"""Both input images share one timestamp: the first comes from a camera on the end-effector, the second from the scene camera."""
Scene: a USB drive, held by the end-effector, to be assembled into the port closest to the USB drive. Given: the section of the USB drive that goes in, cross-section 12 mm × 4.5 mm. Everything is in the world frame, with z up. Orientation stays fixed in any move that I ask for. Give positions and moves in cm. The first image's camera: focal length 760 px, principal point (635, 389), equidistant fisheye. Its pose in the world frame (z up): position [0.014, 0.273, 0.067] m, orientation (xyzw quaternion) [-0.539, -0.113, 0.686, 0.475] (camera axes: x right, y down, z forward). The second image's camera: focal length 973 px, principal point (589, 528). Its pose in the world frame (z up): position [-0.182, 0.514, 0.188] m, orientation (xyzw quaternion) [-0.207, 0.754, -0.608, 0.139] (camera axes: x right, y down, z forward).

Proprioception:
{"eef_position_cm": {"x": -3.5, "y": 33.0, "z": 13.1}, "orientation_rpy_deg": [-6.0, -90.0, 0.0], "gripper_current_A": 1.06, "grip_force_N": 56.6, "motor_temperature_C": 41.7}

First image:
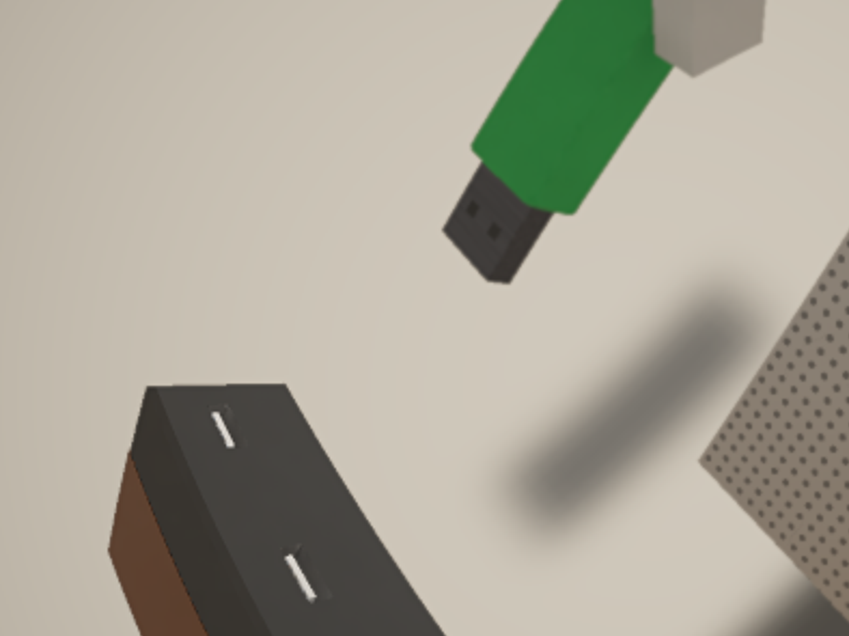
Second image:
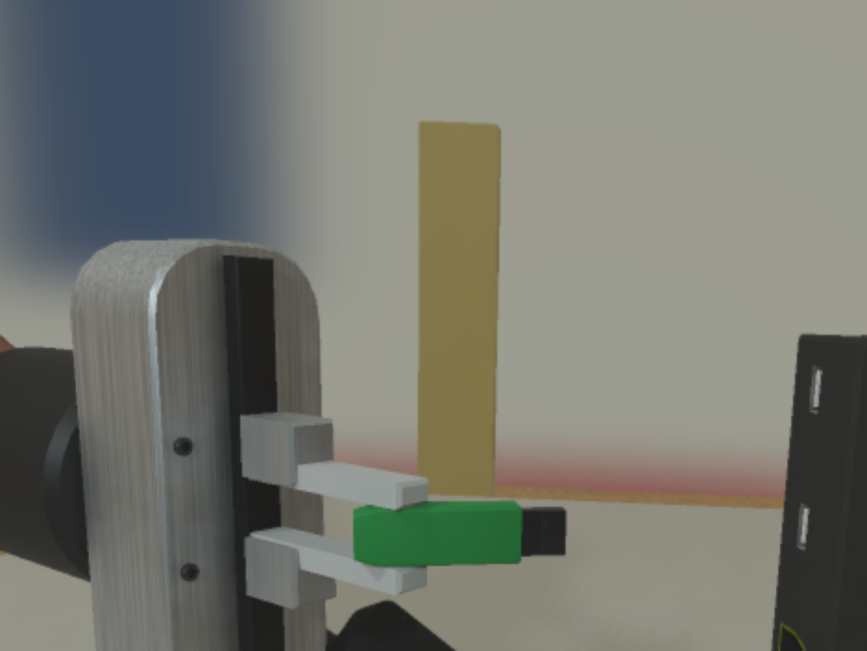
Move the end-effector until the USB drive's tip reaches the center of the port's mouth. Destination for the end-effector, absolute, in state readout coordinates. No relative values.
{"x": -8.4, "y": 28.4, "z": 13.1}
